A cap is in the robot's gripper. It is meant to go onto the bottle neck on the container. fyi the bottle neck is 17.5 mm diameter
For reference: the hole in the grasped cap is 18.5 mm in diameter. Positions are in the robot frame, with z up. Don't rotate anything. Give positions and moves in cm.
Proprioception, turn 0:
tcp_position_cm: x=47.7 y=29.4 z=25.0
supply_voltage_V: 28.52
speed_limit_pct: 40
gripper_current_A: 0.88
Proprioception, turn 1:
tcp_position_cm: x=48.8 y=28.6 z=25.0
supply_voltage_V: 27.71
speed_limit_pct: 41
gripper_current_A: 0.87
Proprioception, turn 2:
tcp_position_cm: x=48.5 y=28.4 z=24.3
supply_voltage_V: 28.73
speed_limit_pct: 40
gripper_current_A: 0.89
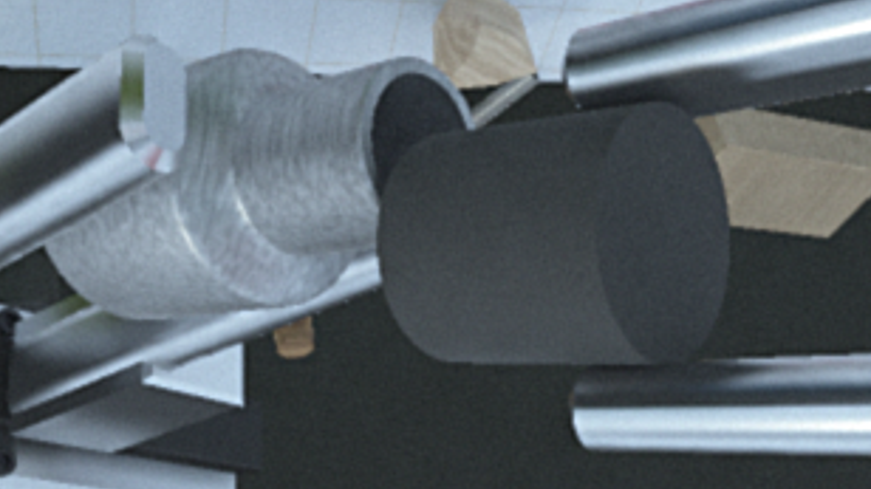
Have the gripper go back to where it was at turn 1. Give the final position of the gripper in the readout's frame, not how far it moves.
x=48.8 y=28.6 z=25.0
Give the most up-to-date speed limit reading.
40%
